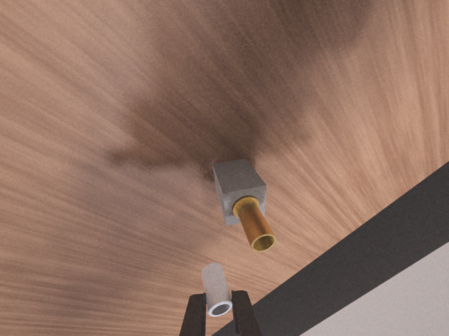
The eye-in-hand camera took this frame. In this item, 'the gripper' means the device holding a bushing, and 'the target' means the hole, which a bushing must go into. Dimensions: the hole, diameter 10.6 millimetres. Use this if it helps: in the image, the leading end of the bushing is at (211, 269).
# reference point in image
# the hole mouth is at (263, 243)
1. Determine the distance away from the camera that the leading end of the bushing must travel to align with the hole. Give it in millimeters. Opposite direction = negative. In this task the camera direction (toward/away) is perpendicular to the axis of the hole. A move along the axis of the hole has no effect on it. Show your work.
Tip at (211, 269), hole at (263, 243)
Gap along the axis ≈ 1.4 mm
Pushed straight in, it lands at (211, 266)
Its miss has a component of 4.4 px further from the camera
Scale that way ≈ 1.23 px/mm
Offset = 4.4 / 1.23 = 3.6 mm
Answer: -3.6
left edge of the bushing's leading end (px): (201, 274)
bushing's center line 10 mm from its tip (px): (217, 292)
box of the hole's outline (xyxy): [253, 235, 273, 250]
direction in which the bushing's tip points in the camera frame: [-0.28, -0.44, 0.85]
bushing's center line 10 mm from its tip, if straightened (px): (215, 293)
